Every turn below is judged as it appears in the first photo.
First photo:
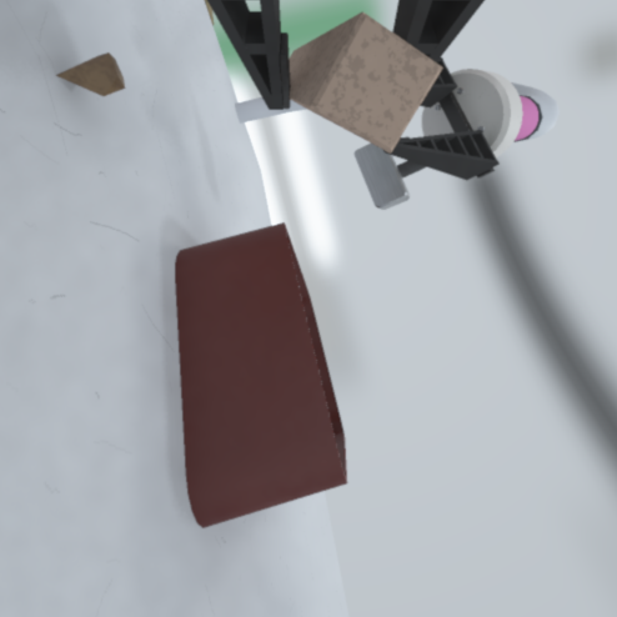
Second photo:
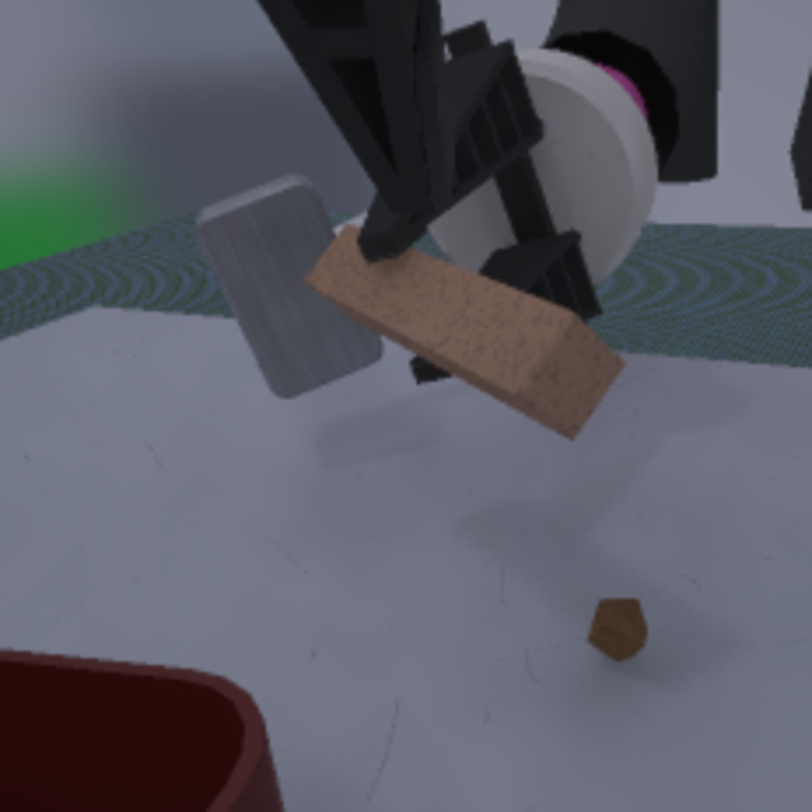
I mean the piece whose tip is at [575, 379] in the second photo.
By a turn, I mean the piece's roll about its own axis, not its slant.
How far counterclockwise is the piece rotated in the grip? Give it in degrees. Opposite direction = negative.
-30
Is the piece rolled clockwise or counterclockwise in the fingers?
clockwise
